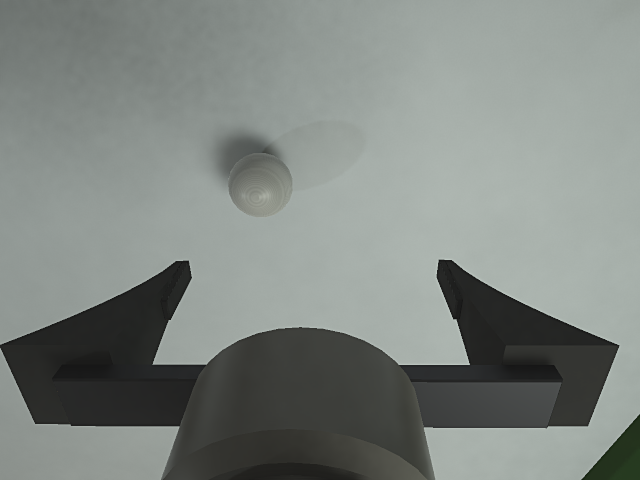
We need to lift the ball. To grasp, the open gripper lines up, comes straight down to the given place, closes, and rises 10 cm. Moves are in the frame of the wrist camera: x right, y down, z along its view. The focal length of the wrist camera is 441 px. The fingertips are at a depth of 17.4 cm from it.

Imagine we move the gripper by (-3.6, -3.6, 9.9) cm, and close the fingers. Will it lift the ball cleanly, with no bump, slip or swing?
Yes
